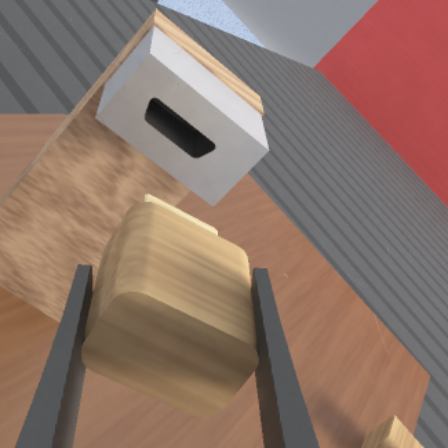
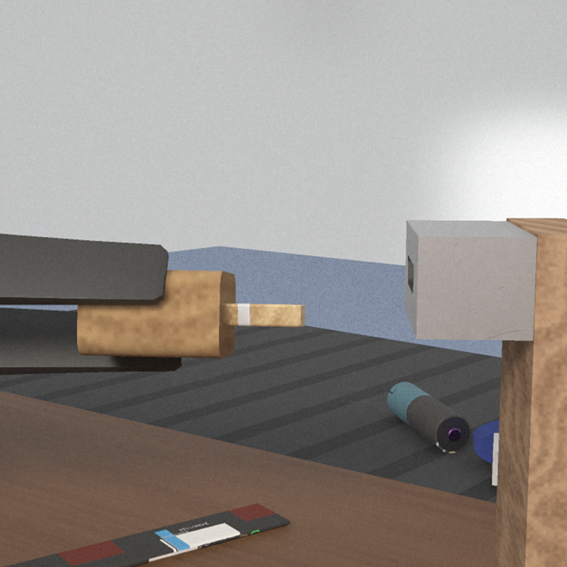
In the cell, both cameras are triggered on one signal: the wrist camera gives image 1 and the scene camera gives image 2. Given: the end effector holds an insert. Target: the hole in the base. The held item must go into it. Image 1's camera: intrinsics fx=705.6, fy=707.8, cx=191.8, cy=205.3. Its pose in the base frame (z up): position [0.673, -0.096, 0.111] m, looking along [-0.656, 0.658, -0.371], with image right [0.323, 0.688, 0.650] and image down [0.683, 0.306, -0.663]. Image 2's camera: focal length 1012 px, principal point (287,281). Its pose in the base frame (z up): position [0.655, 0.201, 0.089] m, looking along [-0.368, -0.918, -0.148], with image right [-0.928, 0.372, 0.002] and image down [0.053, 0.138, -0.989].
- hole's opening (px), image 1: (178,130)
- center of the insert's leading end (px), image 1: (177,219)
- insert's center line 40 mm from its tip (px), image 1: (170,336)
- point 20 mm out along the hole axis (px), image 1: (176,167)
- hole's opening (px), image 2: (410,274)
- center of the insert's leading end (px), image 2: (303,315)
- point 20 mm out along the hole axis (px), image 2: (319,273)
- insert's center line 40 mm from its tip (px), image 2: (119,312)
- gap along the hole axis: 23 mm
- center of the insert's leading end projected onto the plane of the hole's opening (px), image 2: (412,317)
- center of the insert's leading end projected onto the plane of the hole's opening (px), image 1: (178,171)

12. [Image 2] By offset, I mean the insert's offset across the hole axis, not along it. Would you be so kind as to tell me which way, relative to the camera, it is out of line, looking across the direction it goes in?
Toward the camera

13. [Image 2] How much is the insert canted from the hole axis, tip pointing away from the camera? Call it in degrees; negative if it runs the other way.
-1

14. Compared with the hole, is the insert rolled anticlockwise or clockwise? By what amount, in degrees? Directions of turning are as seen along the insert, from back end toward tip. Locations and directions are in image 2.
anticlockwise, 10°

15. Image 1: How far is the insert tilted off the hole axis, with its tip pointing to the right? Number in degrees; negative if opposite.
1

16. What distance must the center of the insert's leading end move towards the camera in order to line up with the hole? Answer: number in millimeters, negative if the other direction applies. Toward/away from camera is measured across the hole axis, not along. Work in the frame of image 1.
11

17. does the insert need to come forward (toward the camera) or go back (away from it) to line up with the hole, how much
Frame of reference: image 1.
forward, 11 mm
